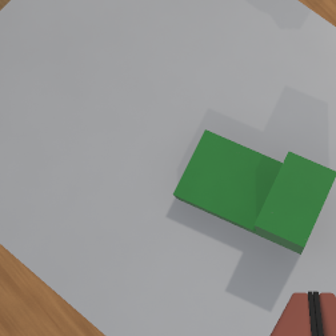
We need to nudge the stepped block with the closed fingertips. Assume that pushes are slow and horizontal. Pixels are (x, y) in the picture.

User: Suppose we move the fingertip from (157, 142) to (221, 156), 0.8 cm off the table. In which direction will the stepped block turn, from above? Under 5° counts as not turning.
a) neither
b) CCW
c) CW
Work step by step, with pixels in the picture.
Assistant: In the picture, it goes mostly right.
The center of mass is at (268, 196).
The push's line passes above the center of mass.
Pushing right, above the center of mass, turns it clockwise.
Answer: c
